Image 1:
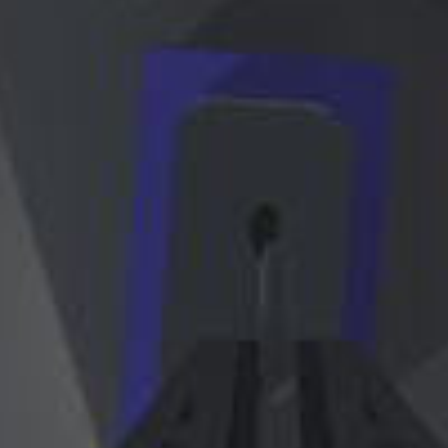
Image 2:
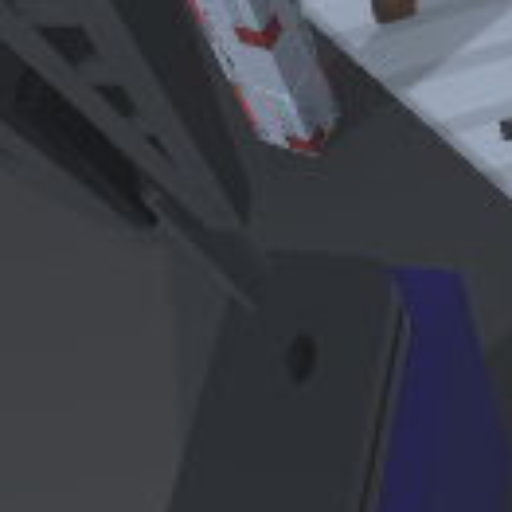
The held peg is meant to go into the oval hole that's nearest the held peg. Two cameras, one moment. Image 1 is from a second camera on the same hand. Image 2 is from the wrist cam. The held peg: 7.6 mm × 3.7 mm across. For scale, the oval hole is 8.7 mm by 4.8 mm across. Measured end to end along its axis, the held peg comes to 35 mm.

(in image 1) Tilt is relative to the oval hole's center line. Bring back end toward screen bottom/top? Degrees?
Toward screen top, 5°
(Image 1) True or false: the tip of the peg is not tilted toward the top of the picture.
False
